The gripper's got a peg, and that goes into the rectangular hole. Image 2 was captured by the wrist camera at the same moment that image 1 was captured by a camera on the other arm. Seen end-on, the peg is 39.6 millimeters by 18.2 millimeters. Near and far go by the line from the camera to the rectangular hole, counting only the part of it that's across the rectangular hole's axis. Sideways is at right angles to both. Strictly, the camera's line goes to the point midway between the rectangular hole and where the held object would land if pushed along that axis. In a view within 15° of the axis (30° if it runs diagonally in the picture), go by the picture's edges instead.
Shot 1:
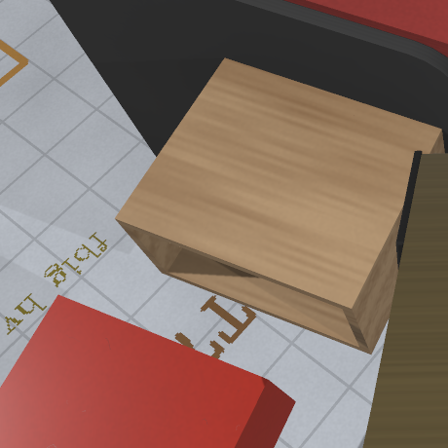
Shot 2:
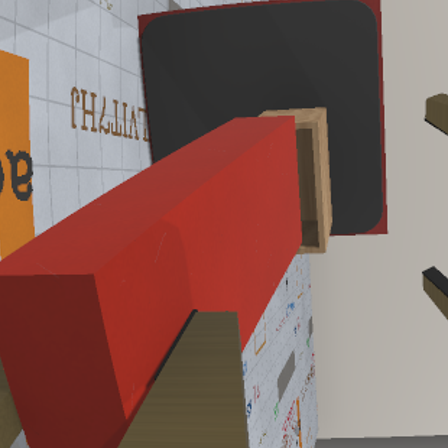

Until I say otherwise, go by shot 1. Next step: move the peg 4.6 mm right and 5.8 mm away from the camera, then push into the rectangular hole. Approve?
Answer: Not yet. That move goes the wrong way. Swing the peg's back end 2.1° left and 4.1° toward the camera, pivoting on its leading end. Move the peg 4.6 mm right and 5.8 mm toward the camera. Then push it straight in.

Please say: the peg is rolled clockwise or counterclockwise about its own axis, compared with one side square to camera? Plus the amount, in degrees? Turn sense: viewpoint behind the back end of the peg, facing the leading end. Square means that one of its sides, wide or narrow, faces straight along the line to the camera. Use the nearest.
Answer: counterclockwise, 25.1°
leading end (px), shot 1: x=180, y=349
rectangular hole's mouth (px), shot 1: x=247, y=289
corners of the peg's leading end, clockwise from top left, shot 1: x=58, y=294, x=268, y=379, x=296, y=401, x=106, y=324
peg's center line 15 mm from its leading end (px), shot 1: x=134, y=434
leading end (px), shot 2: x=269, y=180
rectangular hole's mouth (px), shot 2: x=286, y=190
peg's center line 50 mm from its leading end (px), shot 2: x=220, y=232
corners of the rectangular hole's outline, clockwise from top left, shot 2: x=253, y=131, x=311, y=128, x=319, y=247, x=263, y=249
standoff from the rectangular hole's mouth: 13.0 mm
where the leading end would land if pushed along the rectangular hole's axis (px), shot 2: x=275, y=171
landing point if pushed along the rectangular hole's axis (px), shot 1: x=219, y=283

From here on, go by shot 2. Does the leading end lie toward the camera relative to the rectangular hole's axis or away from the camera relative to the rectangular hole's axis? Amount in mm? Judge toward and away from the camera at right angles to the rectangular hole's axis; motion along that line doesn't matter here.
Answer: toward, 3.8 mm

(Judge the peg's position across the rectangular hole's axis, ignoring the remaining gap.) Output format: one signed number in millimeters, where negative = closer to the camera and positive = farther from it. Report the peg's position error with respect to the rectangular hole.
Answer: -3.8

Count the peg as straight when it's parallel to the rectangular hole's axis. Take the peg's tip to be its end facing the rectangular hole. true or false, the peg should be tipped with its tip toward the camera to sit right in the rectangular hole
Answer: false

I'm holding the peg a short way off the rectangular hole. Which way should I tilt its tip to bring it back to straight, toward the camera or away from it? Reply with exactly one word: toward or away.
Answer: away
